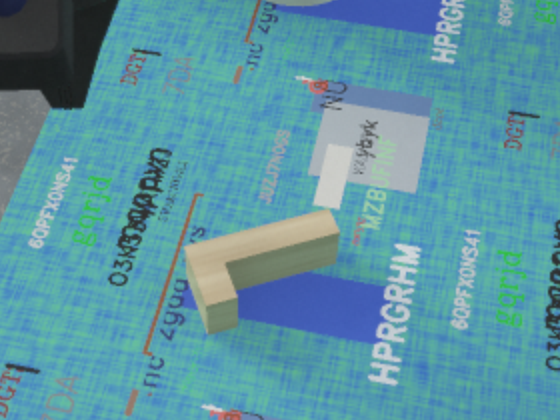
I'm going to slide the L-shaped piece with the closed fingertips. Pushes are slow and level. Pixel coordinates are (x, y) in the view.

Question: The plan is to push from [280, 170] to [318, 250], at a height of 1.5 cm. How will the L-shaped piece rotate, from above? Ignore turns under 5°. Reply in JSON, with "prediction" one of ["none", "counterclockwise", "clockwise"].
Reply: {"prediction": "clockwise"}
